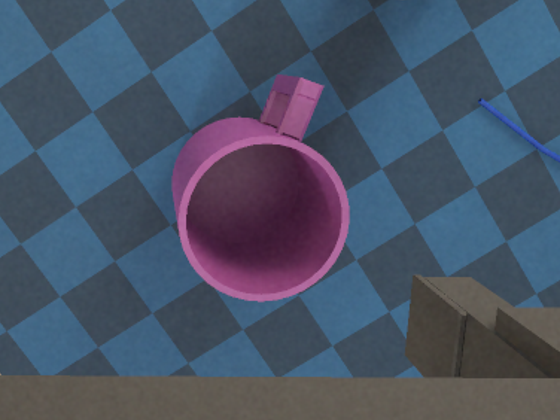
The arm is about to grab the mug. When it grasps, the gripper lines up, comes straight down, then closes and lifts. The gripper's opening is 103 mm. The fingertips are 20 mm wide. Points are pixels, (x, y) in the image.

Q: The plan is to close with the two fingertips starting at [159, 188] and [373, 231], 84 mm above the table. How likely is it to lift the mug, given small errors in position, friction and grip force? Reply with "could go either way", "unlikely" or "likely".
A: could go either way
